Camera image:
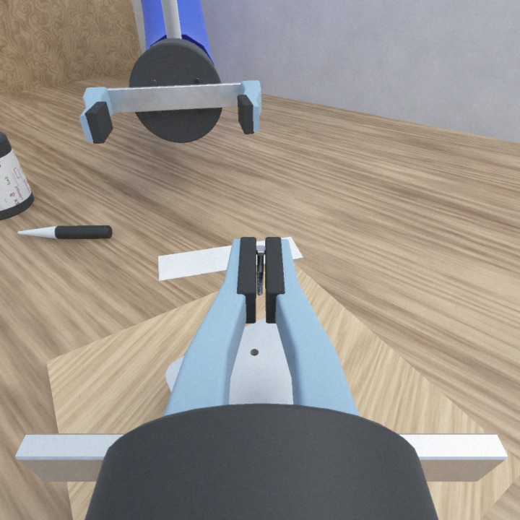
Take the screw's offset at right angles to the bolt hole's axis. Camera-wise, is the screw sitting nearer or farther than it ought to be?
farther
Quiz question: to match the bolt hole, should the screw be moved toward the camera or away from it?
Toward it
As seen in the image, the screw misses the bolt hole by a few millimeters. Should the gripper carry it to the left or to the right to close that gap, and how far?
To the left, 2.8 mm
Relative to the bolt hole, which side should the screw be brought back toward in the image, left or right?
Left
